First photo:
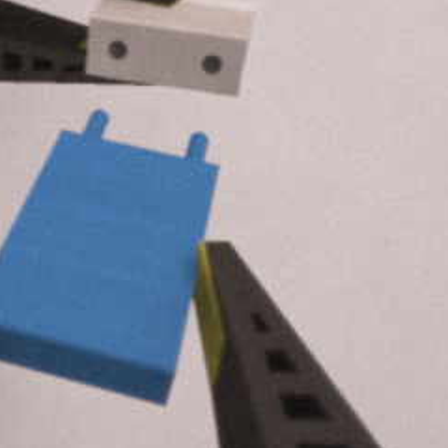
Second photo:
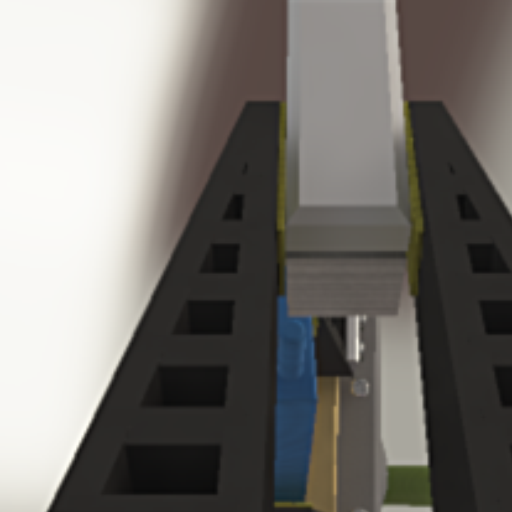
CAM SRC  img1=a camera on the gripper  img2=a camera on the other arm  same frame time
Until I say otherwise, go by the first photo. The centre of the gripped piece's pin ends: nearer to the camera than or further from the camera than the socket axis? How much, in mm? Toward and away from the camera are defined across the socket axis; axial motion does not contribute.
7.0 mm further
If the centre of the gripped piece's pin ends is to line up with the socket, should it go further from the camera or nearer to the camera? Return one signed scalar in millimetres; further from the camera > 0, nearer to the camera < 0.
-7.0
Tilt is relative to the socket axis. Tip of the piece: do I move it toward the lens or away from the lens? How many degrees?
Away from the lens, 2.3°
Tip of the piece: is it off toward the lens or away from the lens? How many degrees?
Toward the lens, 2.3°
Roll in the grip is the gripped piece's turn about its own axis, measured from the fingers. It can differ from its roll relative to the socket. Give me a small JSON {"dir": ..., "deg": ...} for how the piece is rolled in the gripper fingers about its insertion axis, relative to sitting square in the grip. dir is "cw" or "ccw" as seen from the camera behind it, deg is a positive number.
{"dir": "cw", "deg": 4.7}
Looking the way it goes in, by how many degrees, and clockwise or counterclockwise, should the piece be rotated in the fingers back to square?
It should be rotated 4.7° counterclockwise back to square.
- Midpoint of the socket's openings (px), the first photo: (164, 57)
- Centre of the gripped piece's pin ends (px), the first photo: (149, 127)
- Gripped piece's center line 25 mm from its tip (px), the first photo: (126, 193)
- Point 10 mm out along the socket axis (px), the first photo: (157, 76)
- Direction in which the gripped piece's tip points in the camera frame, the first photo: [0.27, -0.64, 0.72]
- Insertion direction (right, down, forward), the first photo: [0.26, -0.61, 0.75]
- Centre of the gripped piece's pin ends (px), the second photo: (289, 267)
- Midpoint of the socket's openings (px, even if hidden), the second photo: (339, 203)
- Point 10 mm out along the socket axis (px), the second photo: (338, 240)
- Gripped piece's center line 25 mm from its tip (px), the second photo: (285, 339)
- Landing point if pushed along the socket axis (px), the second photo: (287, 197)
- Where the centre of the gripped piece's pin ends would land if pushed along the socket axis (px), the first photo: (163, 88)
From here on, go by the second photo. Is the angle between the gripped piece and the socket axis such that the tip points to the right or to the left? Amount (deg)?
2.3 deg right
